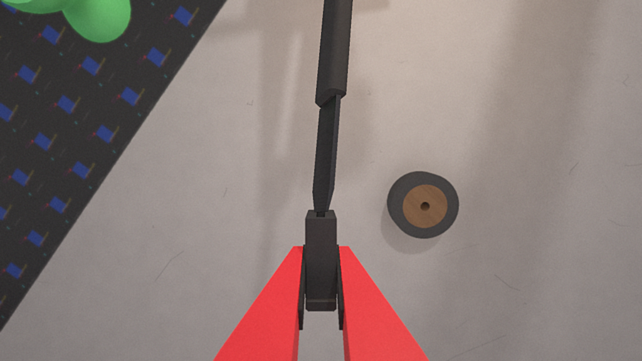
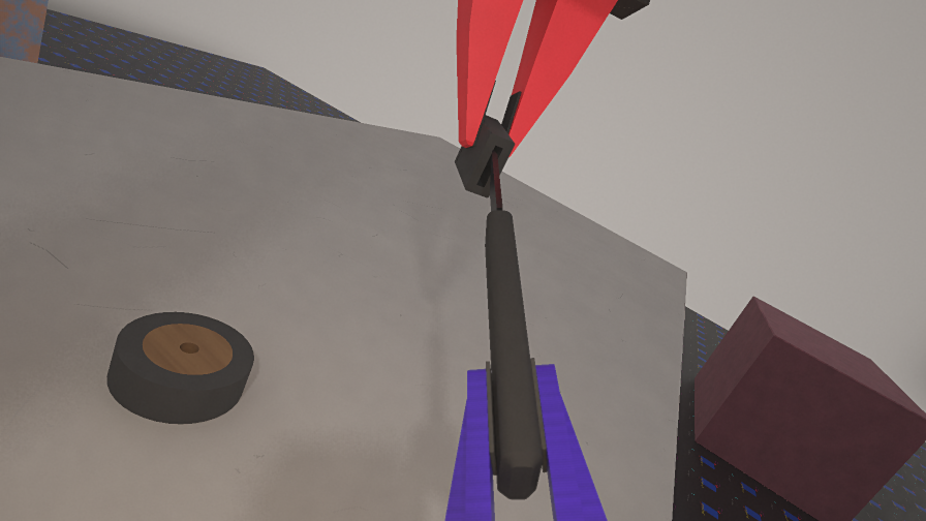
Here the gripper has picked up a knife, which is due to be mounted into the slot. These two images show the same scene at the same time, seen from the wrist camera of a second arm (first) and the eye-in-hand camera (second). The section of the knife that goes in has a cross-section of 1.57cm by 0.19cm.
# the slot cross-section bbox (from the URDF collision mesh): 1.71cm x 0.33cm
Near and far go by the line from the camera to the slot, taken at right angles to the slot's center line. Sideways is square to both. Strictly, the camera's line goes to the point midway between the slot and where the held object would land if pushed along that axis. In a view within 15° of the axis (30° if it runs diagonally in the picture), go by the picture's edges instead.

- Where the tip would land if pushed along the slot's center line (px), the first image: (320, 214)

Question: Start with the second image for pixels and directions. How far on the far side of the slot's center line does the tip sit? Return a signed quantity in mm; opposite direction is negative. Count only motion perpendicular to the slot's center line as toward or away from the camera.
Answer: -1.2

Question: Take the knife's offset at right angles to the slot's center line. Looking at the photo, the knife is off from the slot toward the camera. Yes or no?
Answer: Yes
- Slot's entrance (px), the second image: (489, 166)
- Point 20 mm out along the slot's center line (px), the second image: (500, 187)

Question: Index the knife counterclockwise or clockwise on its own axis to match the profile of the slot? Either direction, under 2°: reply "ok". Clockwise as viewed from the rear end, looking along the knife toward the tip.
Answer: Clockwise

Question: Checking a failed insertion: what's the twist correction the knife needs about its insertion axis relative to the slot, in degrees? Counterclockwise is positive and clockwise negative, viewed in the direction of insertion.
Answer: -23.6°

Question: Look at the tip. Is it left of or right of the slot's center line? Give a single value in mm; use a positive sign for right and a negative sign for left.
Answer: +1.6

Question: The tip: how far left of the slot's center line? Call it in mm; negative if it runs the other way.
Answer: -1.6
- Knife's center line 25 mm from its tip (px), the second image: (495, 198)
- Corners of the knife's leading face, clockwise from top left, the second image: (492, 150), (494, 150), (492, 175), (490, 175)
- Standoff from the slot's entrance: 1.0 mm
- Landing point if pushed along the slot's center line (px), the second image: (492, 162)

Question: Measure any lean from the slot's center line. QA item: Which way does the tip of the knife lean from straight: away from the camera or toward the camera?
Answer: The tip leans 2.9° toward the camera.

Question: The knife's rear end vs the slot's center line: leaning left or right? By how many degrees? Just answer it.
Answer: 11.5° left
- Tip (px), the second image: (492, 163)

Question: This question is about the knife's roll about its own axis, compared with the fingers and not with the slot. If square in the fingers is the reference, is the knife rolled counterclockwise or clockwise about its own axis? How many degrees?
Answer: 7.9° clockwise
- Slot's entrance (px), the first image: (320, 213)
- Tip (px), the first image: (320, 211)
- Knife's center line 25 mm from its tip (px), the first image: (326, 146)
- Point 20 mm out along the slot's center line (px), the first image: (320, 160)

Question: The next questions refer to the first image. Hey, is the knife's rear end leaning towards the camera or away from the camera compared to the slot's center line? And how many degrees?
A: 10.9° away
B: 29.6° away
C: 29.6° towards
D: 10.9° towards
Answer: A

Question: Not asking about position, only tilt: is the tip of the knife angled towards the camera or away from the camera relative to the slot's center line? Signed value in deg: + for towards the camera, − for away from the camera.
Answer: +10.9
